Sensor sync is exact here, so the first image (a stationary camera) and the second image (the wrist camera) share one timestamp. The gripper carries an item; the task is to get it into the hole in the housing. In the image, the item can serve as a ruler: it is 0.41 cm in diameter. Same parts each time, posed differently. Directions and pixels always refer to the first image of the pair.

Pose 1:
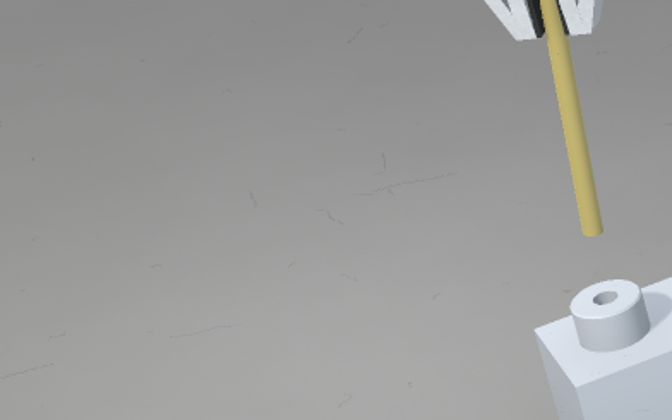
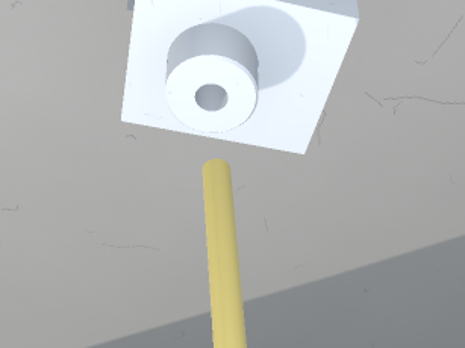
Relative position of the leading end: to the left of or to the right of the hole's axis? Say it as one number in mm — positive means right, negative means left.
+1.2
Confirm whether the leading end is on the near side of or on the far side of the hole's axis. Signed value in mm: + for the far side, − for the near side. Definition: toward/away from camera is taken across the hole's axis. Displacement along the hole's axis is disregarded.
-0.1

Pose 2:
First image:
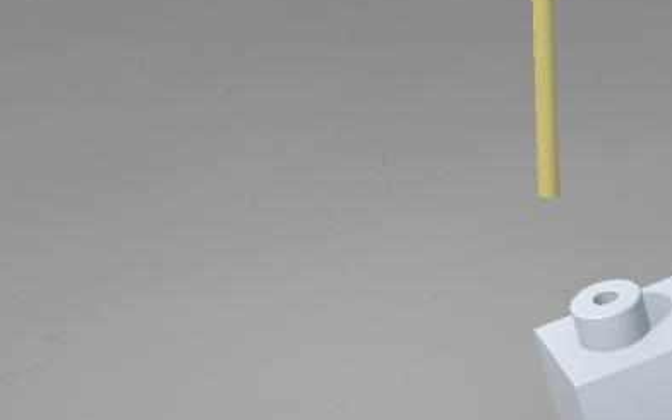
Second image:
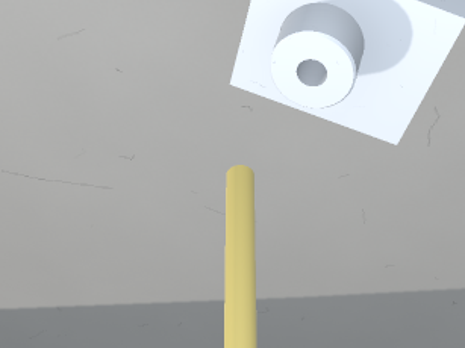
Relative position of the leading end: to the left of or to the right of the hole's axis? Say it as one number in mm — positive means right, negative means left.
-5.2
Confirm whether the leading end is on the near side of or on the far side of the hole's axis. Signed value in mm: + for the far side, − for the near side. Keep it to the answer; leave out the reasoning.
-1.7
